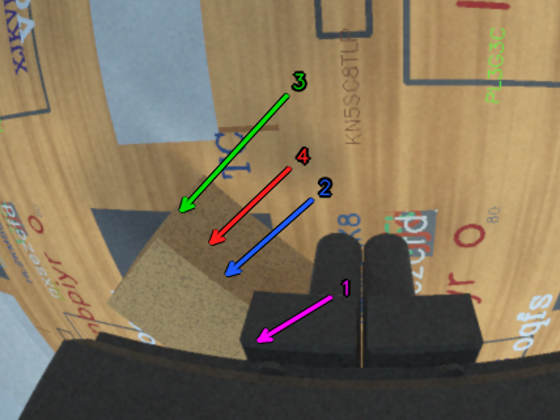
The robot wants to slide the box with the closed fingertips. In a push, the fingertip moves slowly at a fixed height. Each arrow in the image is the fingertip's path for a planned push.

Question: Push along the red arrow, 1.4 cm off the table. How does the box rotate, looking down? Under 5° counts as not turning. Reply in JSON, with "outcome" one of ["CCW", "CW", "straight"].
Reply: {"outcome": "CCW"}
